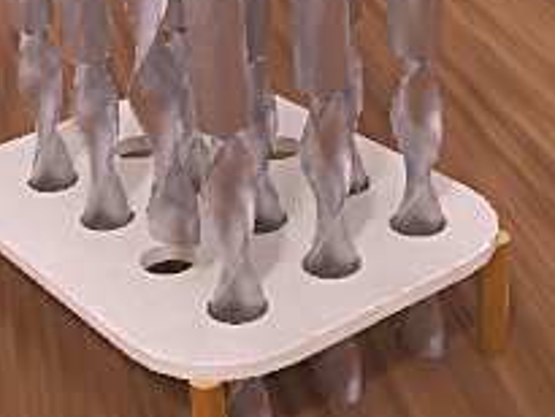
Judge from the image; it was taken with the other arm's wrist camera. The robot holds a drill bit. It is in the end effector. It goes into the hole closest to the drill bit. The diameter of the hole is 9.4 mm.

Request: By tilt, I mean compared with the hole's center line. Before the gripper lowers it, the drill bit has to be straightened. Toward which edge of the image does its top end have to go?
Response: Right
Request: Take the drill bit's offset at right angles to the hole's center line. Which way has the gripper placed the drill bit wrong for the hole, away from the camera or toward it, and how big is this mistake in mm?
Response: Toward the camera, 8.8 mm.
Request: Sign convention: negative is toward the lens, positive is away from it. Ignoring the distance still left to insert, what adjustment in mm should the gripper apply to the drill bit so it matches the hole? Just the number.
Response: 8.8
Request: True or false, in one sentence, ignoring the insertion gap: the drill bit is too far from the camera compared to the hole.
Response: False, it is not too far from the camera.
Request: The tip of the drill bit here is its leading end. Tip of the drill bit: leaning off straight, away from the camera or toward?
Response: Away
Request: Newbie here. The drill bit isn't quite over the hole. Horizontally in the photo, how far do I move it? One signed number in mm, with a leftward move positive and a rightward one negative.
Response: +1.5 mm
